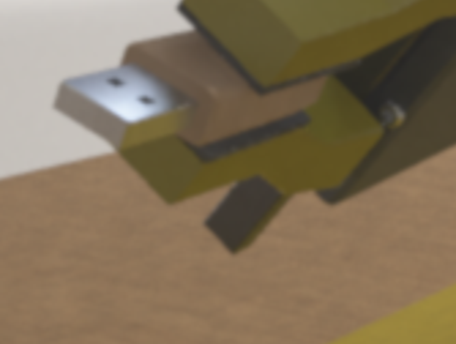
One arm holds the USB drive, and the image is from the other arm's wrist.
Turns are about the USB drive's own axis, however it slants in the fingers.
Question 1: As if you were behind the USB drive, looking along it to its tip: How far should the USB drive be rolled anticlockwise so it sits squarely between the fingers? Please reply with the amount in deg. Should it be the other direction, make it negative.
17
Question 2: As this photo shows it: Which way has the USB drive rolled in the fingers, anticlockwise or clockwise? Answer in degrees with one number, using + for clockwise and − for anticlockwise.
-17
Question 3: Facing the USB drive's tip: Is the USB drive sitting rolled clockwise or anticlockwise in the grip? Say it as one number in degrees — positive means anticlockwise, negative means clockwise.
17
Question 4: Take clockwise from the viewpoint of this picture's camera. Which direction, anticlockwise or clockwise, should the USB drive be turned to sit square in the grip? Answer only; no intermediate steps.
Clockwise
